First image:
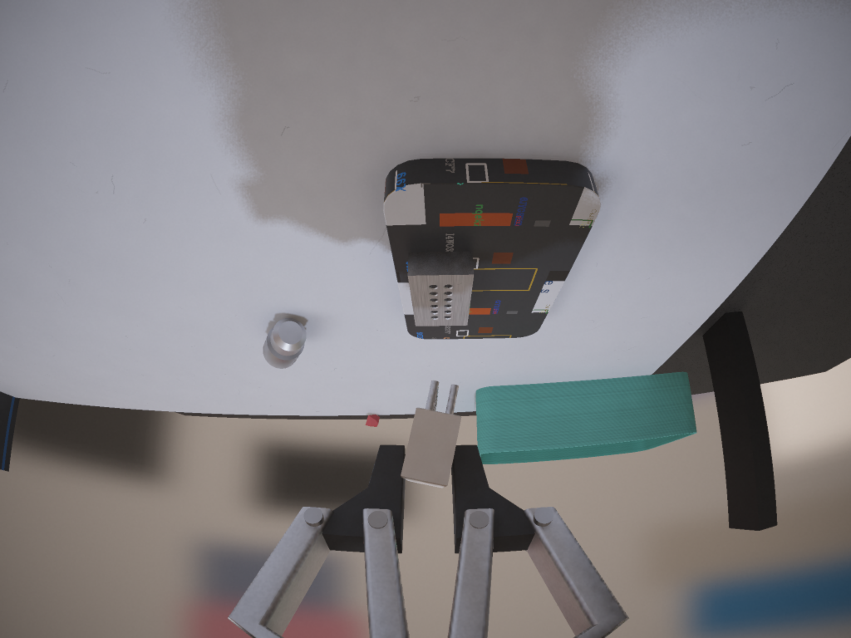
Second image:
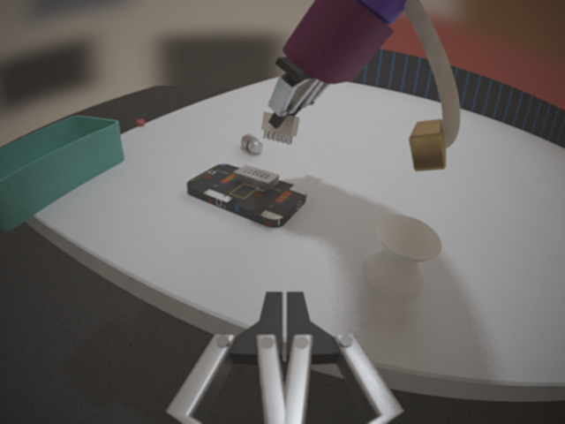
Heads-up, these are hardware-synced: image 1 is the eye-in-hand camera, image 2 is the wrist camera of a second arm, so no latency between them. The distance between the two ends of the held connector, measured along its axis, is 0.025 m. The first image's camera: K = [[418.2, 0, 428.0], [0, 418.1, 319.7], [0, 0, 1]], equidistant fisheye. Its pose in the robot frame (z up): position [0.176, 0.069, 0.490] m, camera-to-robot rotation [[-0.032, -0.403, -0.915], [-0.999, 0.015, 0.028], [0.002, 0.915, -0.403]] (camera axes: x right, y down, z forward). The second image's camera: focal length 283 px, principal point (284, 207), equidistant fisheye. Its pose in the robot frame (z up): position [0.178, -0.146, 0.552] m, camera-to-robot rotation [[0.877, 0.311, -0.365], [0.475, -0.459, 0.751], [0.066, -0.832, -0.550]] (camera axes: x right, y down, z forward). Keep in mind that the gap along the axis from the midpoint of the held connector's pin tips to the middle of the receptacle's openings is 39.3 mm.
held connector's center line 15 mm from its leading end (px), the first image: (432, 446)
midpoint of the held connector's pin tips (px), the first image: (443, 395)
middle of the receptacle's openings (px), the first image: (441, 303)
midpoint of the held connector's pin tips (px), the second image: (277, 141)
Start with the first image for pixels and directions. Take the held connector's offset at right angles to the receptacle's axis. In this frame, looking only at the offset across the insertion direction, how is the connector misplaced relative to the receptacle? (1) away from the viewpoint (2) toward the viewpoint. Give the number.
2
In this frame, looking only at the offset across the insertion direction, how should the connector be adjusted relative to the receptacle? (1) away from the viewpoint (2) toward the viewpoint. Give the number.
1
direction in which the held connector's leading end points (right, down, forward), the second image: [-0.17, 0.91, 0.38]
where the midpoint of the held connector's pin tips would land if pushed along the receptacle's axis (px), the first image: (441, 273)
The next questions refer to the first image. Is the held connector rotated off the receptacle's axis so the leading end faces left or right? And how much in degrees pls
12° right
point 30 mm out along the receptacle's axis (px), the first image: (442, 383)
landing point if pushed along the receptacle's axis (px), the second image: (275, 179)
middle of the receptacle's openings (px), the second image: (256, 173)
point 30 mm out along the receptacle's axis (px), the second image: (257, 145)
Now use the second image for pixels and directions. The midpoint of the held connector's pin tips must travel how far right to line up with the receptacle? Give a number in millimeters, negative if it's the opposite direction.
-19
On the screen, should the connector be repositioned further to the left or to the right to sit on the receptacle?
It should be repositioned further to the left.
